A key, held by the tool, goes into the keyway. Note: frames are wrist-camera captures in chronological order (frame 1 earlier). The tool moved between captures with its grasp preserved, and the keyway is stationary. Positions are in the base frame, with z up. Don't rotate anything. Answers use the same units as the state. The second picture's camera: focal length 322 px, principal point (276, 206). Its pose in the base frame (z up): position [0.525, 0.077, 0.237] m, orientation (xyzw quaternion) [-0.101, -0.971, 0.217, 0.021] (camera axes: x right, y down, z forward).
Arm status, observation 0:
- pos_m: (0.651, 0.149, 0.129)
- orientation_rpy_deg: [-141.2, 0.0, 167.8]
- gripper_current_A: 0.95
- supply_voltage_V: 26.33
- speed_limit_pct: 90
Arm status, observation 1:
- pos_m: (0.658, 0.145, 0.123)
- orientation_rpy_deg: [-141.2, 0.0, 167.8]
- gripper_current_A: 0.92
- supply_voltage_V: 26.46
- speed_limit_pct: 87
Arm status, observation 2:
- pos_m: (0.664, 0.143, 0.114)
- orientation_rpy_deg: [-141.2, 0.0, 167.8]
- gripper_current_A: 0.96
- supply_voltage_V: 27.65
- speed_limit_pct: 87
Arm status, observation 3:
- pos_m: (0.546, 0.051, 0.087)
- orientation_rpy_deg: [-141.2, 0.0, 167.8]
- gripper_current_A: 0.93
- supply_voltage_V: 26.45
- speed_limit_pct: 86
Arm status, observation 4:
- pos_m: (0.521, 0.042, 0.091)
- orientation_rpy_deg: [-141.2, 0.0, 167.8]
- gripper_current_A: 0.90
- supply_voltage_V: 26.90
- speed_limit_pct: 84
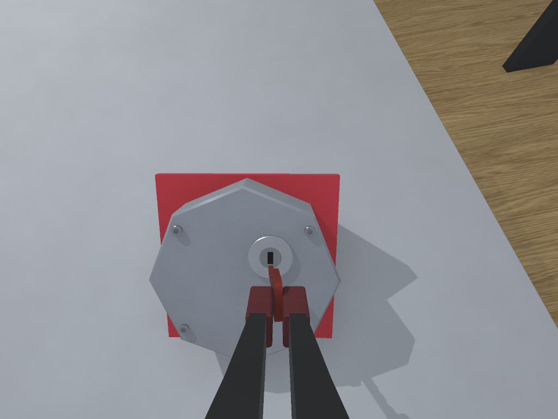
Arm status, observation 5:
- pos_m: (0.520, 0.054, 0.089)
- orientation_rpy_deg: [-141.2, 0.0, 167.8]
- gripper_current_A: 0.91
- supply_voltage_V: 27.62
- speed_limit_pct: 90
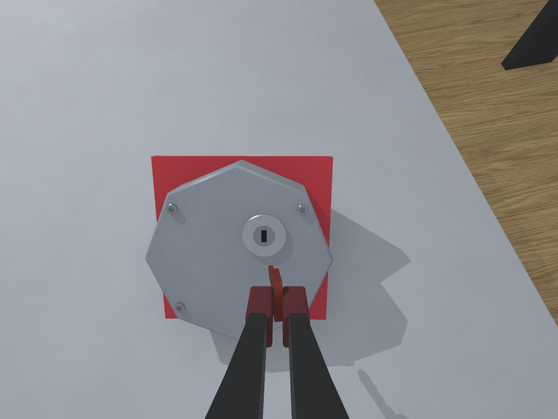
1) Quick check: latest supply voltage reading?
27.62 V
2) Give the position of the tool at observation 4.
(0.521, 0.042, 0.091)
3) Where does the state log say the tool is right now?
(0.520, 0.054, 0.089)
